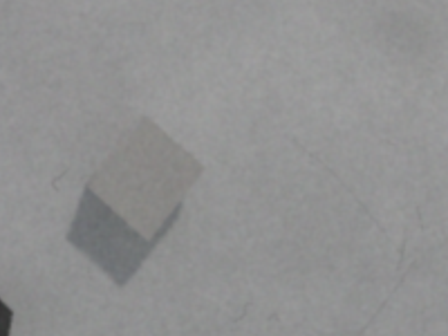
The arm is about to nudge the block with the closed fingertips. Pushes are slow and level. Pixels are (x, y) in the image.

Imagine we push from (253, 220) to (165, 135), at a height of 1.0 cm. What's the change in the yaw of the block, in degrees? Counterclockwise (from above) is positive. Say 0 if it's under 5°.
47
